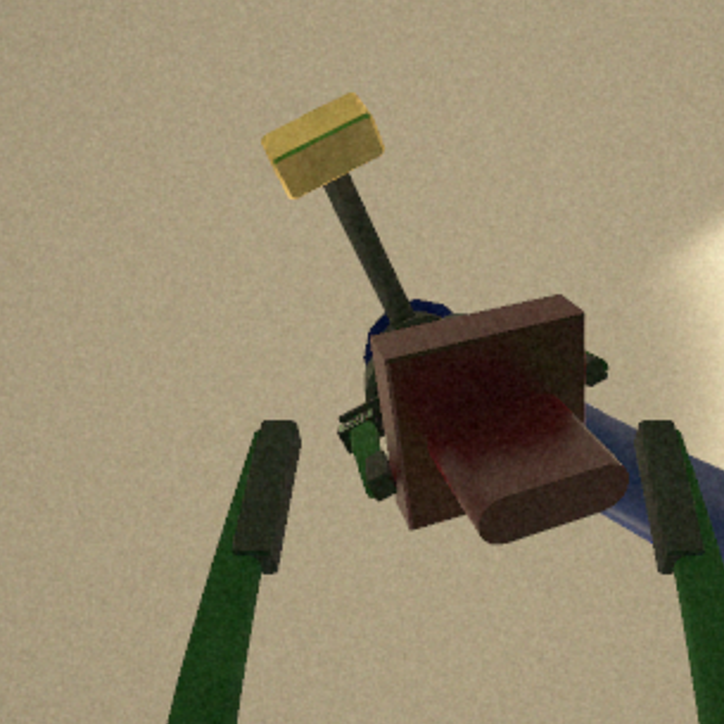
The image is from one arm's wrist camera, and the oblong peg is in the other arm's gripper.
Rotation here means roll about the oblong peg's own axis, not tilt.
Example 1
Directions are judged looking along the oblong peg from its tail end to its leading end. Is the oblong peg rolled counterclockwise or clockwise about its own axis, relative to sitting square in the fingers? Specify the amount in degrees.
18 degrees counterclockwise
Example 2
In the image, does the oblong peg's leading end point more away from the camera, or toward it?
Toward
